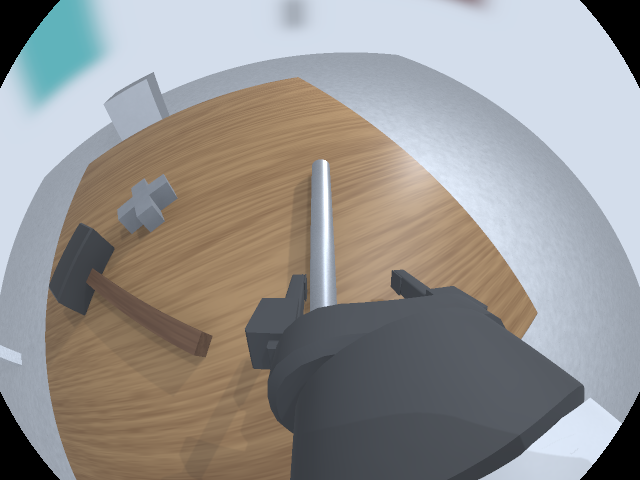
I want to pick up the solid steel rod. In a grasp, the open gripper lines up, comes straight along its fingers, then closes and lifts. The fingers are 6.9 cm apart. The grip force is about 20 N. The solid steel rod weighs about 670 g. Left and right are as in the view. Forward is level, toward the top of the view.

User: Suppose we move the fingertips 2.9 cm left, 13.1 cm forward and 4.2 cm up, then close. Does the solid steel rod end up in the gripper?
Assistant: No

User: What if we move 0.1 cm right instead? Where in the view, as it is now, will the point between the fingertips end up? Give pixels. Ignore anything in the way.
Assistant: (351, 281)

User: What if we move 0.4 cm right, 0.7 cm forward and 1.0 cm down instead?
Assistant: (352, 278)

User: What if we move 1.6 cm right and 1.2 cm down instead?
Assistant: (366, 285)
